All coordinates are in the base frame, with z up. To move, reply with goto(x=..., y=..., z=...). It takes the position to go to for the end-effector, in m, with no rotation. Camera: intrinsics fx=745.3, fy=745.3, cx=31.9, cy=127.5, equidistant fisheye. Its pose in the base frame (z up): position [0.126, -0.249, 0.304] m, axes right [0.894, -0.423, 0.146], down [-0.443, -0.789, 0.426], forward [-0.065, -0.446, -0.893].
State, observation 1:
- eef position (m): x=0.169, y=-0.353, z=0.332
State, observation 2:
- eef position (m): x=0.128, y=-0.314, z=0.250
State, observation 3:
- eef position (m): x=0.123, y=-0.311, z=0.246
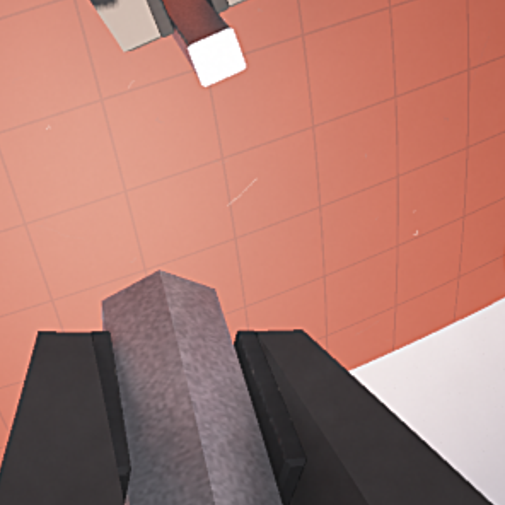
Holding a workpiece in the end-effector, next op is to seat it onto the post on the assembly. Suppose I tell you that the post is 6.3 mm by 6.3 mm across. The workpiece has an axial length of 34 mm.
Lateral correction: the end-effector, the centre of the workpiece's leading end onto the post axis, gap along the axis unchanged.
goto(x=0.143, y=-0.294, z=0.248)
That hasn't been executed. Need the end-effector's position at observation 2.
x=0.128, y=-0.314, z=0.250
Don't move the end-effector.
goto(x=0.123, y=-0.311, z=0.246)
